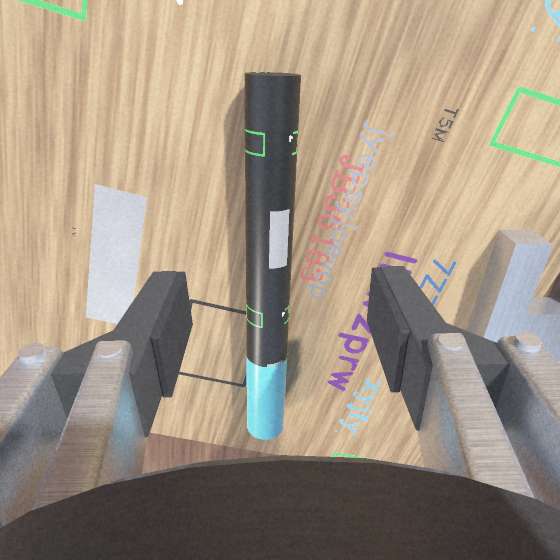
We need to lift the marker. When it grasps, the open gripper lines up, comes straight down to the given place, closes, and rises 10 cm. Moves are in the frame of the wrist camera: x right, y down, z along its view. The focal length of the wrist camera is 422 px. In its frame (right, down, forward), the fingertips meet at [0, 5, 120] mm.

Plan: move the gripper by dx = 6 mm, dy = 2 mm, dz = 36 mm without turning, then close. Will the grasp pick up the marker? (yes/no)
yes

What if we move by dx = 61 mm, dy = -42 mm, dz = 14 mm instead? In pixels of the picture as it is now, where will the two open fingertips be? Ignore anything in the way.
[392, 163] and [553, 159]
